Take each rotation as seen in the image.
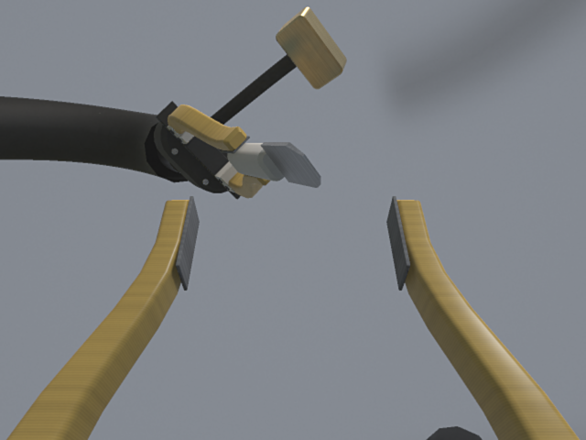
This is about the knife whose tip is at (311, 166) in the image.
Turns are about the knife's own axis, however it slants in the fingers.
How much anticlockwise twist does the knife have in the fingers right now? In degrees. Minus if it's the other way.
-4
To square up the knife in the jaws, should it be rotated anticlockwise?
Yes
